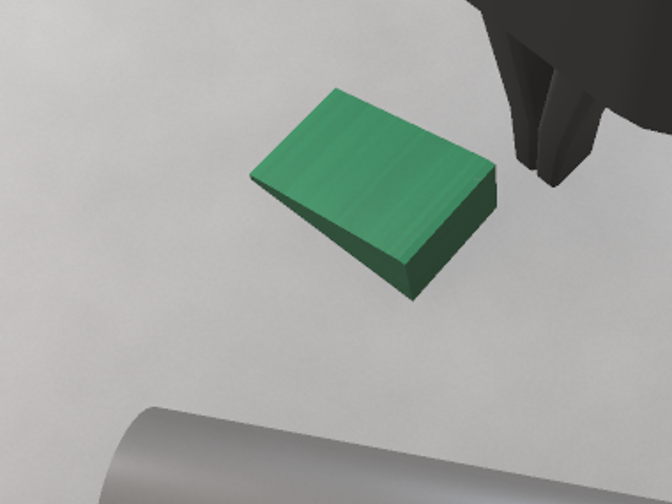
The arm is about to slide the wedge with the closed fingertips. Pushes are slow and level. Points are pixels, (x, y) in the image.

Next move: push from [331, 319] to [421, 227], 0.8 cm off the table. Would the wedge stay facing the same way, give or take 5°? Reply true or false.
false
